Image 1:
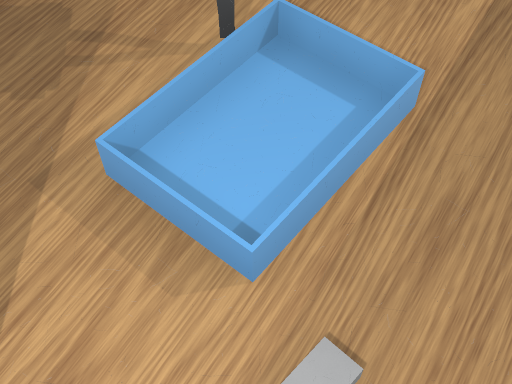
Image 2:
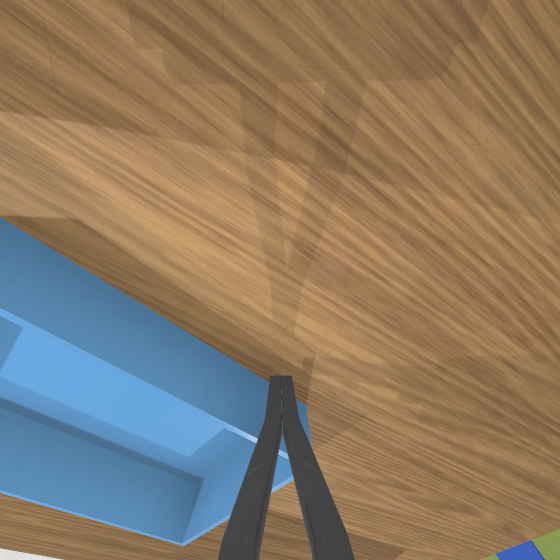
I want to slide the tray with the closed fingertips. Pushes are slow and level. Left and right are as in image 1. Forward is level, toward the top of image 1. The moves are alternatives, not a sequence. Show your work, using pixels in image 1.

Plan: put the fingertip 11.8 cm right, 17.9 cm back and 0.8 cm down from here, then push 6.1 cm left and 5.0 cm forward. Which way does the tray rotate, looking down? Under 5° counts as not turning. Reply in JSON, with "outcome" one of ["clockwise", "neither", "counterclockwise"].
Center of mass: [266, 128]
Path: [379, 198] to [295, 146]
The line of the push goes through the center of mass.
That leaves almost no lever to turn it.
Answer: {"outcome": "neither"}

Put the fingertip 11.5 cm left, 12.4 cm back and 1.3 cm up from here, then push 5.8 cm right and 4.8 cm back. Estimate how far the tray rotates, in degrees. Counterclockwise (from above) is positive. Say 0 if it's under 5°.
Center of mass: [266, 128]
Path: [73, 126] to [141, 174]
Looking along the push, its line passes 10.6 cm right of the center of mass.
Pushing on the right turns it counterclockwise.
Answer: 17

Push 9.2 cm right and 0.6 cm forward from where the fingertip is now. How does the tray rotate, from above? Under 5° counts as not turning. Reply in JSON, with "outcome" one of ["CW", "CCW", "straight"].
Center of mass: [266, 128]
Path: [227, 32] to [328, 28]
Looking along the push, its line passes 11.2 cm left of the center of mass.
Pushing on the left turns it clockwise.
Answer: {"outcome": "CW"}
